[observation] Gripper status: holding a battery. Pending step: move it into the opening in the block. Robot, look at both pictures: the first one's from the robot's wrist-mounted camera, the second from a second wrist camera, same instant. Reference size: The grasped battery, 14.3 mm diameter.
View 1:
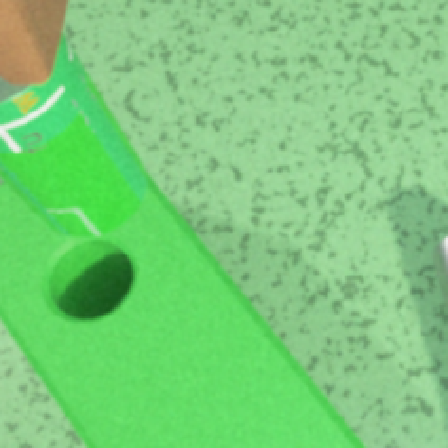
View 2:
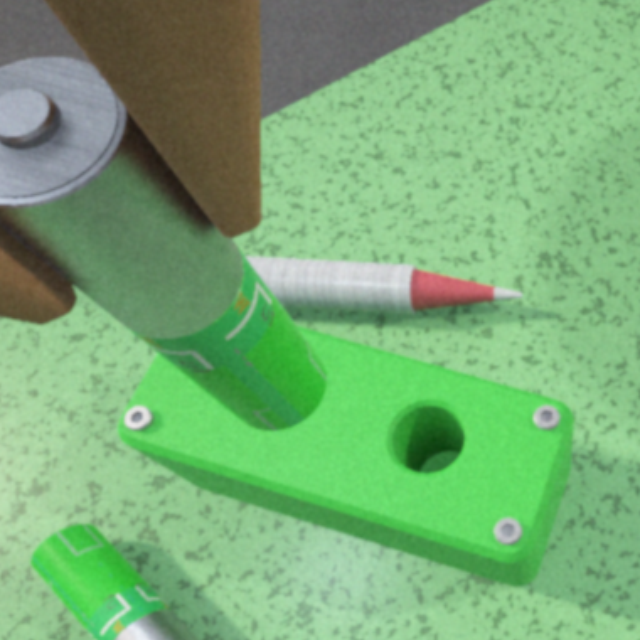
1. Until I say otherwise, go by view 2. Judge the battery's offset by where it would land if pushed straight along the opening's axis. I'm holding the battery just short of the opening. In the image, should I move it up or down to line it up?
up

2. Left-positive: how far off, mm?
14.4 mm

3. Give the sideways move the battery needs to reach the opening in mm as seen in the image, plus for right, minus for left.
+14.4 mm

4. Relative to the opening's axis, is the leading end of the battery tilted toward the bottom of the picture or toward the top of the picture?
Up

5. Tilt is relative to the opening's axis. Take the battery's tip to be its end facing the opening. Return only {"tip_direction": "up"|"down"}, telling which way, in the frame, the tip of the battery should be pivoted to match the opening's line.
{"tip_direction": "down"}
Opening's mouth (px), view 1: (89, 277)
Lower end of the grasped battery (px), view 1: (91, 188)
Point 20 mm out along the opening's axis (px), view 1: (38, 233)
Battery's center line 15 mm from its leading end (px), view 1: (42, 124)
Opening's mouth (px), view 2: (427, 437)
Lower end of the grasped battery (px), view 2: (278, 385)
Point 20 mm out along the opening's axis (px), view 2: (408, 396)
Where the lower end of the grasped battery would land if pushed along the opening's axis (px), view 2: (353, 471)
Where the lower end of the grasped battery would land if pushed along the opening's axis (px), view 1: (178, 286)

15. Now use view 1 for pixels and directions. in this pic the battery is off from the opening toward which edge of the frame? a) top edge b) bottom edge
b

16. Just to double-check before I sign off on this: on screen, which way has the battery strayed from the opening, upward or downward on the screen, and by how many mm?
Downward, 1.7 mm
